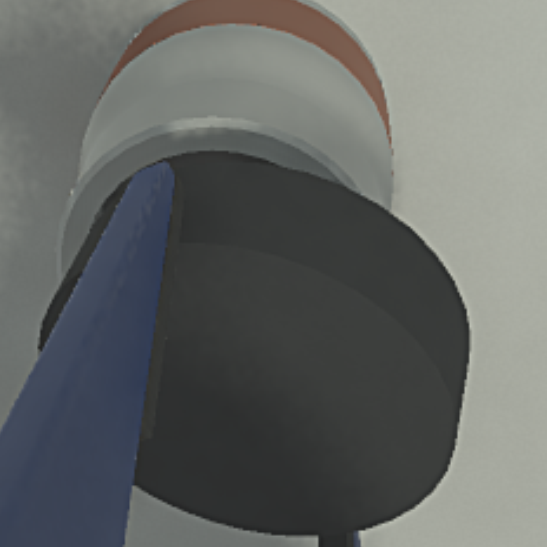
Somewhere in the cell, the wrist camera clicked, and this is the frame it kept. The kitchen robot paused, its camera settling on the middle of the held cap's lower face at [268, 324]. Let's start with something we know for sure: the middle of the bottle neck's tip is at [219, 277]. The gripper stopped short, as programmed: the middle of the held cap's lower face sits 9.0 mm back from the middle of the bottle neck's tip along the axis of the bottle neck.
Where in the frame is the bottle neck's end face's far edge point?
[203, 402]
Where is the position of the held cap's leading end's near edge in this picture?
[287, 166]
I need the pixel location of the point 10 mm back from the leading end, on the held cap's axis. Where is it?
[249, 379]
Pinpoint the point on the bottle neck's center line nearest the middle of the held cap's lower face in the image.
[212, 312]
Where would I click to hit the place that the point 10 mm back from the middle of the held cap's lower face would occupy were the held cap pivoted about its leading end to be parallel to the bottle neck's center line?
[264, 368]
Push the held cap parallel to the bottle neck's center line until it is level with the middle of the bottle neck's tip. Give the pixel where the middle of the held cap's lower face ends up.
[272, 288]
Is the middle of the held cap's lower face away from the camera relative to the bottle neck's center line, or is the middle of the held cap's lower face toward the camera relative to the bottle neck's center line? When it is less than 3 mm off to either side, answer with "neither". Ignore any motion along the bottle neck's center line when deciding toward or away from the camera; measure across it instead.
neither
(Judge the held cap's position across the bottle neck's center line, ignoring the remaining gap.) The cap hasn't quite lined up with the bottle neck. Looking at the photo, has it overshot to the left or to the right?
It has overshot to the right.
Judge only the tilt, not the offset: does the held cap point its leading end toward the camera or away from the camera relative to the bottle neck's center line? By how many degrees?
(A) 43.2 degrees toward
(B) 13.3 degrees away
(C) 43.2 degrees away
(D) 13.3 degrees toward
D
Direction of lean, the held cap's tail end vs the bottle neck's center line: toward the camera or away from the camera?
Away
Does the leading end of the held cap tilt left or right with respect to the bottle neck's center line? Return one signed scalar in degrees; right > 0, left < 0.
9.1
